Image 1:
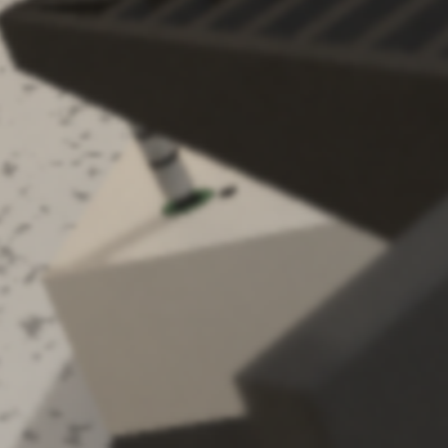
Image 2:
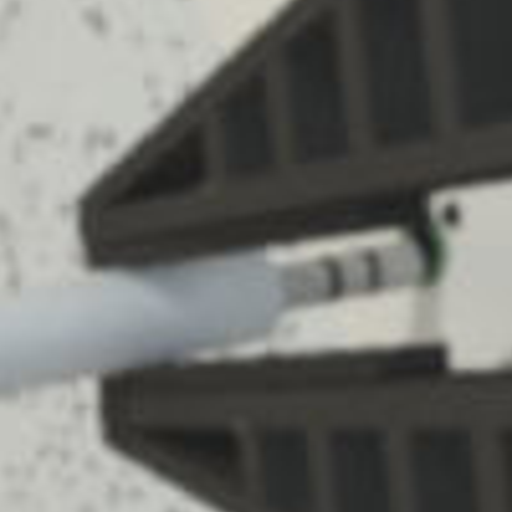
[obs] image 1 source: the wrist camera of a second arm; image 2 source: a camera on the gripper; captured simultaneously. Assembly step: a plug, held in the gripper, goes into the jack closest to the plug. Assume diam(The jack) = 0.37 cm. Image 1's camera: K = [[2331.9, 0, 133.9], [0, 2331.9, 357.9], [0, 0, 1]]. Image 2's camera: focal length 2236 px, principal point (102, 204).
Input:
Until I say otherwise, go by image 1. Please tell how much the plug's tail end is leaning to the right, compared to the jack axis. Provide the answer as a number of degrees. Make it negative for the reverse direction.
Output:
-4
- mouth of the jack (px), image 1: (187, 202)
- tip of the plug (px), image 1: (180, 194)
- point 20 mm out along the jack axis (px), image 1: (117, 28)
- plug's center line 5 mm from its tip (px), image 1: (161, 153)
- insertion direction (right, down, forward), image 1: [0.36, 0.83, 0.42]
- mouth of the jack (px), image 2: (423, 249)
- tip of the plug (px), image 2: (413, 261)
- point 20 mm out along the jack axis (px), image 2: (194, 272)
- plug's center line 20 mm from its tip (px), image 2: (185, 307)
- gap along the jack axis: 2 mm
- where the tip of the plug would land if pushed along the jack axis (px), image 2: (429, 260)
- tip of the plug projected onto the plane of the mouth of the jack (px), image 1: (186, 206)
